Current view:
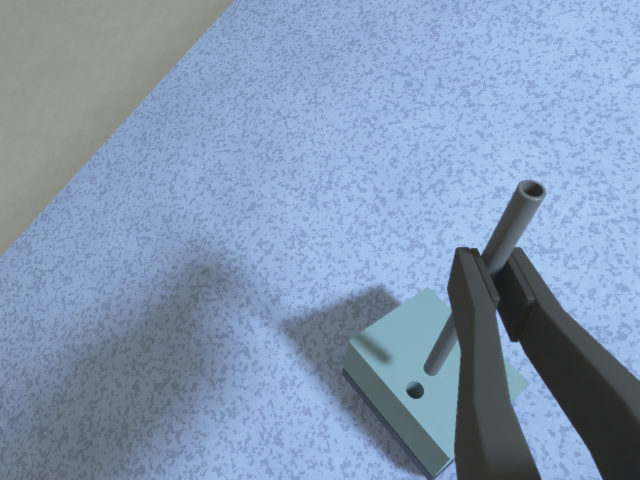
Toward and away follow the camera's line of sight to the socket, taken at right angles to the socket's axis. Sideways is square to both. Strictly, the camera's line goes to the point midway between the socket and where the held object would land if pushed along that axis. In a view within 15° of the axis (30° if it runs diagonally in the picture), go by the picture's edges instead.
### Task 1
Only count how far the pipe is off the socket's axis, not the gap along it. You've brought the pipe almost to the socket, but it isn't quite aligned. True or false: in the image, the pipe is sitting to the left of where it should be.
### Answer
False
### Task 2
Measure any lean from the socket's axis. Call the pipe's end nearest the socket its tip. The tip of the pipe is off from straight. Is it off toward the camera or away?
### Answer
away
